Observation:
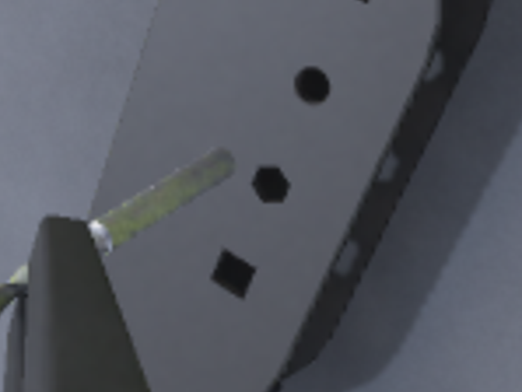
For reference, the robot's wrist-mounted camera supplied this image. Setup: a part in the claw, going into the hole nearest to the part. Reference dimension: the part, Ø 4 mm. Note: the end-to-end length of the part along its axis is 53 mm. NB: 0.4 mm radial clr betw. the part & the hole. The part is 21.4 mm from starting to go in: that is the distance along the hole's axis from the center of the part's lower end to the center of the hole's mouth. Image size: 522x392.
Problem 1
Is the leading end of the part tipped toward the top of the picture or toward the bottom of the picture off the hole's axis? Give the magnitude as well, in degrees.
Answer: 2° up
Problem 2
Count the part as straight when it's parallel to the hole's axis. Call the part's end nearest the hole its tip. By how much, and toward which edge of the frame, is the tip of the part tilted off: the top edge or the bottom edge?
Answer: 2° toward the top edge
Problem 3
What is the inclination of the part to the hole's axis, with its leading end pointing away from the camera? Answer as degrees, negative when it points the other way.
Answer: -6
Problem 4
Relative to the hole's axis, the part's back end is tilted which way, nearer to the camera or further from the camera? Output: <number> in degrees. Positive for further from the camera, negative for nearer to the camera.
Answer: 6
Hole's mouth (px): [311, 86]
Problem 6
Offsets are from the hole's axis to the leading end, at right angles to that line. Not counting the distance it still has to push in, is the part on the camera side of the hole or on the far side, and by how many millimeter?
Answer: On the far side, 1.2 mm.
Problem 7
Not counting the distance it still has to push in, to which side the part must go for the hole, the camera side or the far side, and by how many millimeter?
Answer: To the camera side, 1.2 mm.
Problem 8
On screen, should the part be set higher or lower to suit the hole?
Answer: higher
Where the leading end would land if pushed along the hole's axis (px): [315, 111]
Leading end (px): [224, 161]
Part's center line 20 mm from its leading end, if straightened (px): [126, 214]
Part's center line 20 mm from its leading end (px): [118, 226]
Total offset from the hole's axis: 3.3 mm
